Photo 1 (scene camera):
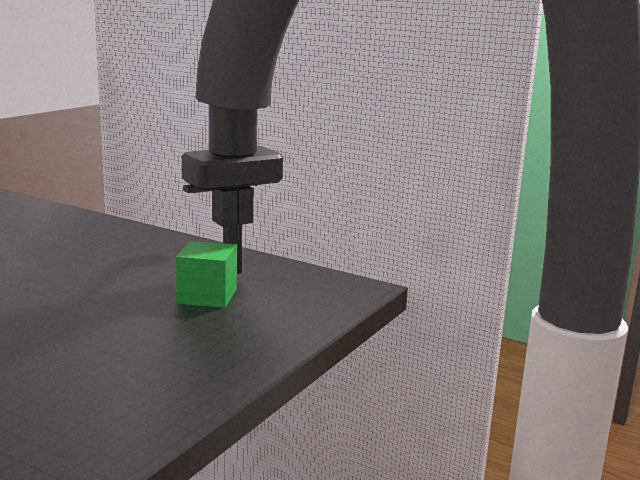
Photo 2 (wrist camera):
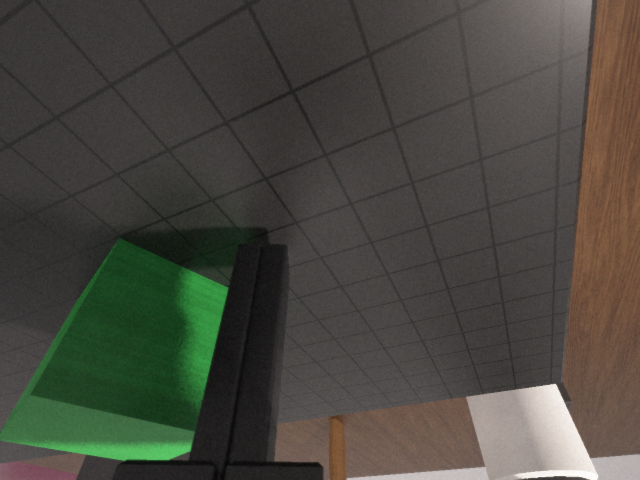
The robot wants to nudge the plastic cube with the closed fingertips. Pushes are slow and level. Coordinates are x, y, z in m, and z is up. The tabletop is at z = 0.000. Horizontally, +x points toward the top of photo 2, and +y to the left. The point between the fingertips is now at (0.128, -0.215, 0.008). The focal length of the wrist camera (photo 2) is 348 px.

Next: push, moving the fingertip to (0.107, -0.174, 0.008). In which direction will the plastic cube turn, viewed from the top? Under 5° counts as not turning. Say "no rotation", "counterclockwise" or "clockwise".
counterclockwise
